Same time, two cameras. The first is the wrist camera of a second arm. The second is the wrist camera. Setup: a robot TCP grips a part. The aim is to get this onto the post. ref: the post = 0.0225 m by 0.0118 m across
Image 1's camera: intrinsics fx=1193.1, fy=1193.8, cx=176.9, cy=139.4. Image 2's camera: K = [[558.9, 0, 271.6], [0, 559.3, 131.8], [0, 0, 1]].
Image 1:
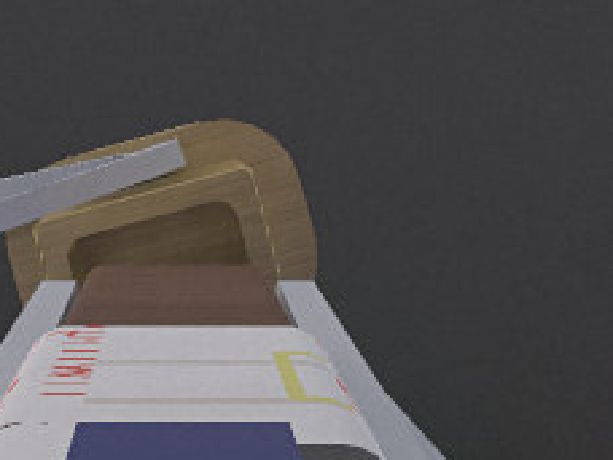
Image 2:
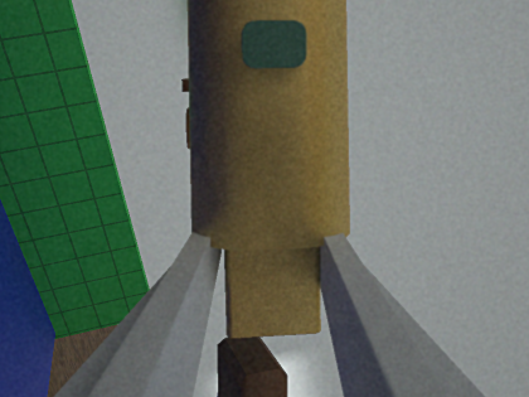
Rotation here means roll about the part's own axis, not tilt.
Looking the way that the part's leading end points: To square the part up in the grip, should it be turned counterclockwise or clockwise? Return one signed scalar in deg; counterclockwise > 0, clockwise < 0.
-4.4
